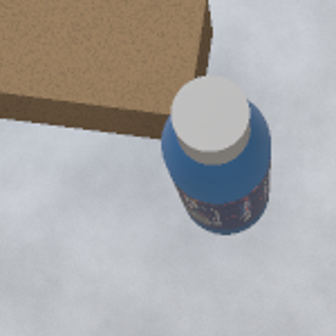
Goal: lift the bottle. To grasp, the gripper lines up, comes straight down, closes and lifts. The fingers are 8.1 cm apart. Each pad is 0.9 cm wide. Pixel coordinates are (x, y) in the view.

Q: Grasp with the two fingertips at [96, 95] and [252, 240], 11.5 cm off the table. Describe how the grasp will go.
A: It slips out as the fingers close.
